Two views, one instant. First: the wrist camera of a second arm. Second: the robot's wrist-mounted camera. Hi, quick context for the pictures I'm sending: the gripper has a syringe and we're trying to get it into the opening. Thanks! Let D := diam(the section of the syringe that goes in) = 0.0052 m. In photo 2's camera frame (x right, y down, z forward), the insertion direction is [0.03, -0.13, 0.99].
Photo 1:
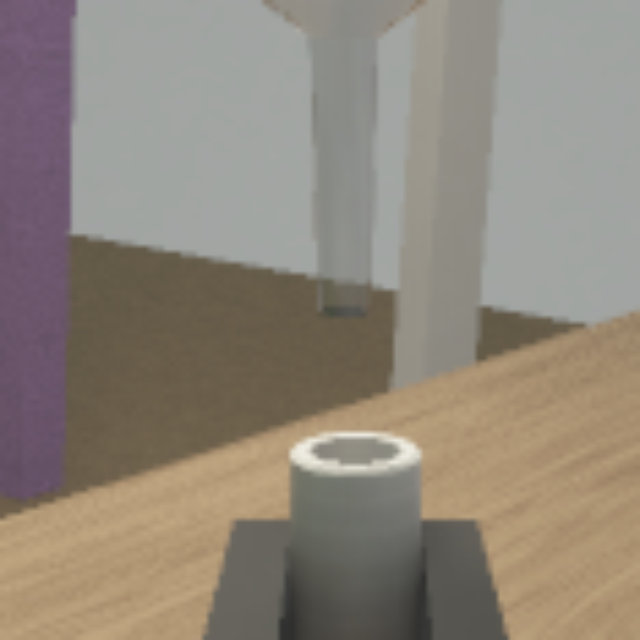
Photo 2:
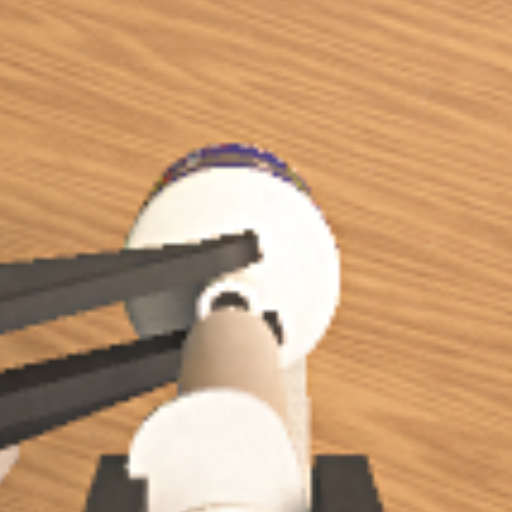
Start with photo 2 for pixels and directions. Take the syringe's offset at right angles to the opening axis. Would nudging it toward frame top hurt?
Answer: Yes

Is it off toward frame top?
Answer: Yes

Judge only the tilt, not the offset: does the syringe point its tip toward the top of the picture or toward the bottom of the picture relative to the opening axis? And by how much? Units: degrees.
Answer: 0°

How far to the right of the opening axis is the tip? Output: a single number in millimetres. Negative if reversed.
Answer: 0.2
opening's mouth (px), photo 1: (355, 450)
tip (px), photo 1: (344, 311)
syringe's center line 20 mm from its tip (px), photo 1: (344, 52)
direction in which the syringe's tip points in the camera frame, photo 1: [0.00, 0.98, 0.20]
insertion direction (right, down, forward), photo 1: [0.00, 0.98, 0.20]
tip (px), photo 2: (230, 320)
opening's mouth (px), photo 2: (229, 312)
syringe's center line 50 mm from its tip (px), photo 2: (230, 403)
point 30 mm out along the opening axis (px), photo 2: (229, 353)
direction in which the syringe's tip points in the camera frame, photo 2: [0.03, -0.13, 0.99]
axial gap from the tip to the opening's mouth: 11.1 mm
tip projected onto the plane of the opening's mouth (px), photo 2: (230, 306)
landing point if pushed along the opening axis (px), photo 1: (344, 448)

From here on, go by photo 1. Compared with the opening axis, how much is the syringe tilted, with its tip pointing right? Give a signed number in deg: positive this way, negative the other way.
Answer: 0

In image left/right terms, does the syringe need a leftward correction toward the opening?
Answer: No

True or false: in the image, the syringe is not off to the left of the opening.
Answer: False
